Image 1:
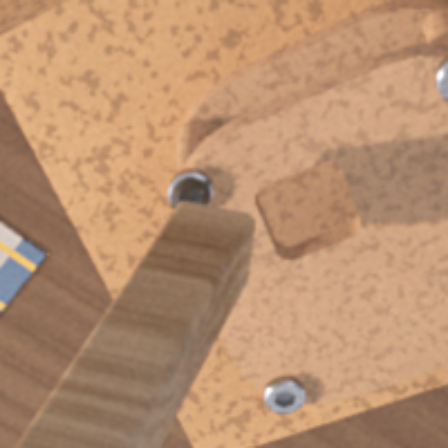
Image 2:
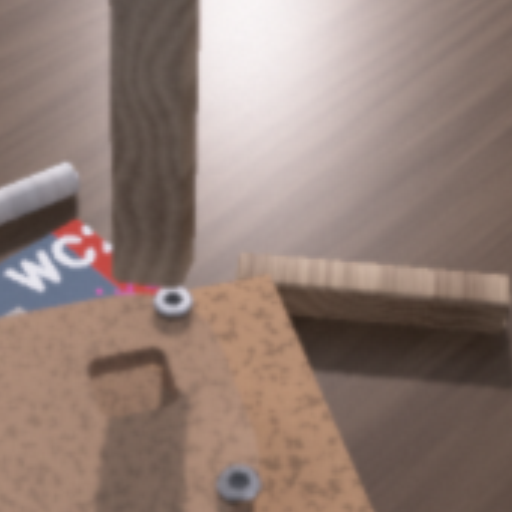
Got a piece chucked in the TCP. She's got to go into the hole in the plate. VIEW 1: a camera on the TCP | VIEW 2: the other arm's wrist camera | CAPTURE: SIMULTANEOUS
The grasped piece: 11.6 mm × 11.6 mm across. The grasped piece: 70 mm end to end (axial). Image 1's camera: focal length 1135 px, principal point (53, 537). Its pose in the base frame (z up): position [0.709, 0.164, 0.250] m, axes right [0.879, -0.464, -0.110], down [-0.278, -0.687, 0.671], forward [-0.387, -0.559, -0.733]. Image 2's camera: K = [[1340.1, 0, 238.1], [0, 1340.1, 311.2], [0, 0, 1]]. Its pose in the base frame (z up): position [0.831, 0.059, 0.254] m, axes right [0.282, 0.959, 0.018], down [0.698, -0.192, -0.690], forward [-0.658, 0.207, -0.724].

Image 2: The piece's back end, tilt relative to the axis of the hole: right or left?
Right

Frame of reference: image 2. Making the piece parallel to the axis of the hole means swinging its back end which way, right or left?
Left
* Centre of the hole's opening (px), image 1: (308, 212)

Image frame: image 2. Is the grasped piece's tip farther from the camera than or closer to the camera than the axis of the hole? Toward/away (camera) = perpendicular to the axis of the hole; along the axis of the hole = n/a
Farther

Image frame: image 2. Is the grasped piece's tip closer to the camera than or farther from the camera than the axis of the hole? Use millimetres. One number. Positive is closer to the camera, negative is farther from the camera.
-13.3
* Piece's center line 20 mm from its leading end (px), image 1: (170, 315)

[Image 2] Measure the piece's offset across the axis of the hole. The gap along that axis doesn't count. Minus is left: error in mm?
4.3 mm
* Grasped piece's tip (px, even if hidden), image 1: (213, 242)
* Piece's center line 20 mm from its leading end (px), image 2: (154, 158)
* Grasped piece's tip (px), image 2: (153, 271)
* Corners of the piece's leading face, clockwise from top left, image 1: (181, 202), (253, 215), (245, 281), (176, 267)
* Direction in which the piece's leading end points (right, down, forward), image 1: [0.38, -0.65, 0.66]
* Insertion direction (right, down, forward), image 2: [-0.02, 0.69, 0.72]

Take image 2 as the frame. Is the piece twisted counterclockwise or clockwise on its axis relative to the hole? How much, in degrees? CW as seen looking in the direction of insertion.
28° clockwise
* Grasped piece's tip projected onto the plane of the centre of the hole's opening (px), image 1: (214, 204)
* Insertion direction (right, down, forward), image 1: [0.11, -0.67, 0.73]
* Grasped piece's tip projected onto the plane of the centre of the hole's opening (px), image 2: (155, 320)
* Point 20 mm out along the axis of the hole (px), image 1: (316, 279)
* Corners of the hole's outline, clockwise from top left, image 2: (84, 360), (162, 344), (182, 403), (101, 420)

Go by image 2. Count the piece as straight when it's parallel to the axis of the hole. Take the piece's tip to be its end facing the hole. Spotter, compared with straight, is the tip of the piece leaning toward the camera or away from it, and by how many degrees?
Toward the camera, 16°

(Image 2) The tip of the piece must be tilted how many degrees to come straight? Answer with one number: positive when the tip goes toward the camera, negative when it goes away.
-16°
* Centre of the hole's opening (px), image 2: (132, 381)

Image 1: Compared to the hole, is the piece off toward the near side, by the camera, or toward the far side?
Toward the near side, 2.8 mm.
